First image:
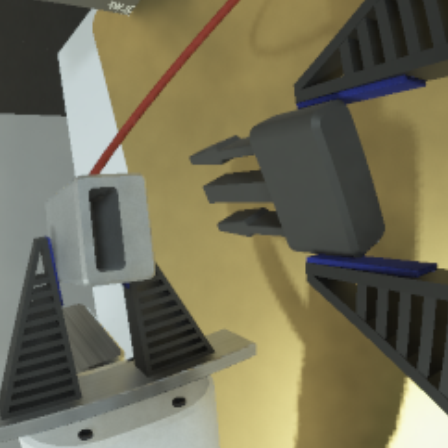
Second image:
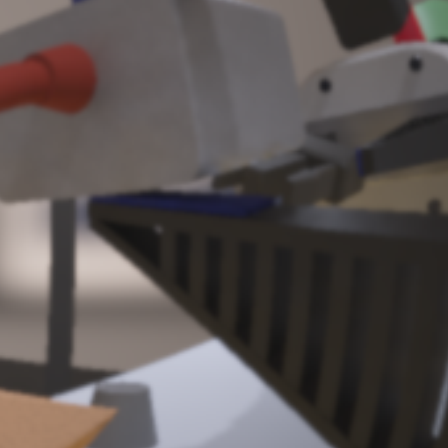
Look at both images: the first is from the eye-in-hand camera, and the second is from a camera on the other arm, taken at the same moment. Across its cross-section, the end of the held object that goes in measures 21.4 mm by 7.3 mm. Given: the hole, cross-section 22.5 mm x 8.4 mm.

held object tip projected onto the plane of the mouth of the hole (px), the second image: (201, 203)
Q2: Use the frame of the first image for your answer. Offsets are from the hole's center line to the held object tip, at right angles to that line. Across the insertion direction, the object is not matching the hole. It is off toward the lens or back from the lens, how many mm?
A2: Back from the lens, 20.5 mm.
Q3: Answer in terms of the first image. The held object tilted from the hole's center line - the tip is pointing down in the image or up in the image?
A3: up
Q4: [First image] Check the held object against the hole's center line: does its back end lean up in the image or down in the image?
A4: down
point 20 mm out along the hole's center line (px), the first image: (135, 221)
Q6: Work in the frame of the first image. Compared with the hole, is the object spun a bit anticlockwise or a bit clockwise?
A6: anticlockwise
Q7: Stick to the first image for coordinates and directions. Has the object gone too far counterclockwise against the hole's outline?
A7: Yes
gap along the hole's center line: 24.3 mm
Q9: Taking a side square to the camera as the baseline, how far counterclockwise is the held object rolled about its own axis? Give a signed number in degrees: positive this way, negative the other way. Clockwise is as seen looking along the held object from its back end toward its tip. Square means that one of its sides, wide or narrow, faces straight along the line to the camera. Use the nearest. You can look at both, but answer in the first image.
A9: 22
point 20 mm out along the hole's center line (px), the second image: (253, 78)
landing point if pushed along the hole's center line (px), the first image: (170, 202)
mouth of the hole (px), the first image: (107, 228)
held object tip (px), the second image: (250, 185)
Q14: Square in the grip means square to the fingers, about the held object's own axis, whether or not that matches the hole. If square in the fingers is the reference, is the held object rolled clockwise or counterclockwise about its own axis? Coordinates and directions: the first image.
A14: counterclockwise
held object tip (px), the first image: (216, 188)
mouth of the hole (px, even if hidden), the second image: (213, 78)
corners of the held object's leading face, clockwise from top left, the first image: (188, 156), (212, 144), (241, 217), (219, 231)
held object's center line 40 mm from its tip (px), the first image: (347, 180)
